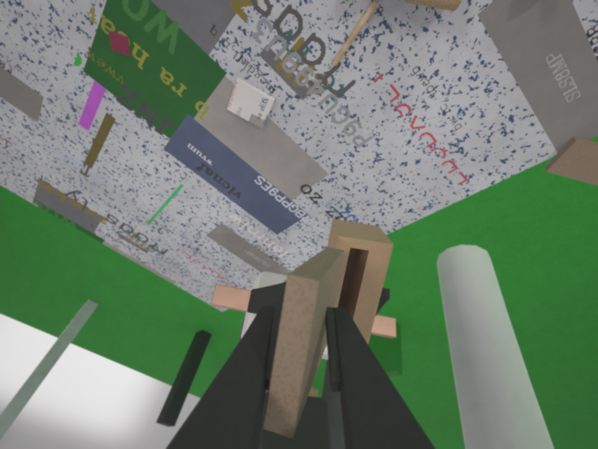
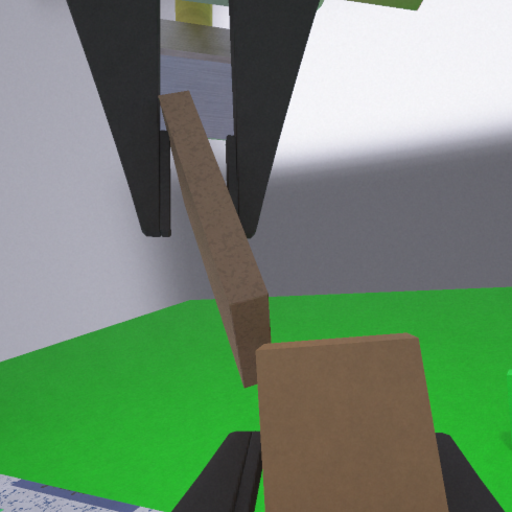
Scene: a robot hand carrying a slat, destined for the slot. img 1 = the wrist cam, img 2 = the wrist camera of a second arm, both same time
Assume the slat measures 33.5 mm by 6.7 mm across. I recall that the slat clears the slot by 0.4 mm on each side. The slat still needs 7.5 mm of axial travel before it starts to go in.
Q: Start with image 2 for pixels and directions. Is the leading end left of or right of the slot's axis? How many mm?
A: Left, 10 mm

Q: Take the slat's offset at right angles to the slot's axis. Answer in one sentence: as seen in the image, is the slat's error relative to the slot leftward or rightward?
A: Its error is leftward.

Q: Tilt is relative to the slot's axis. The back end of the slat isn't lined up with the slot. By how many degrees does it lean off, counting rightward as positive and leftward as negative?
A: -14.6°

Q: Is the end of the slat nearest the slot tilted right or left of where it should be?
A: right

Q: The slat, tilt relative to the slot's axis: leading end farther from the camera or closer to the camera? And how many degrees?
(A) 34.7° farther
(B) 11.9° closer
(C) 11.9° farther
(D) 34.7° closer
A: B

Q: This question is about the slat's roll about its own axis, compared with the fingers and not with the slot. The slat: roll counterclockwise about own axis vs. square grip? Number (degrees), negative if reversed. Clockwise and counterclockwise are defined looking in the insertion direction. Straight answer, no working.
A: -8.6

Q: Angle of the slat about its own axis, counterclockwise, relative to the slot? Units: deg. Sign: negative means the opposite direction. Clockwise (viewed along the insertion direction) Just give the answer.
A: 1.3
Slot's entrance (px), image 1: (351, 287)
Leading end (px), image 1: (328, 291)
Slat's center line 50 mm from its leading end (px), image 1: (297, 343)
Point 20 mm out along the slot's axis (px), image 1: (359, 315)
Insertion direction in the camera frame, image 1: [0.02, -0.28, 0.96]
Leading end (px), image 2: (254, 347)
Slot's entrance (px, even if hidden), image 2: (311, 381)
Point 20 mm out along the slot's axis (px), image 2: (301, 282)
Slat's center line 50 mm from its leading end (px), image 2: (192, 171)
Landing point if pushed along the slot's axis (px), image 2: (257, 386)
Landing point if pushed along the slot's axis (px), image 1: (327, 282)

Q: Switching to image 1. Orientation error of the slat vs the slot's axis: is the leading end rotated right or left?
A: Right

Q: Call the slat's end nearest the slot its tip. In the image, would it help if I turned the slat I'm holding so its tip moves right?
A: No
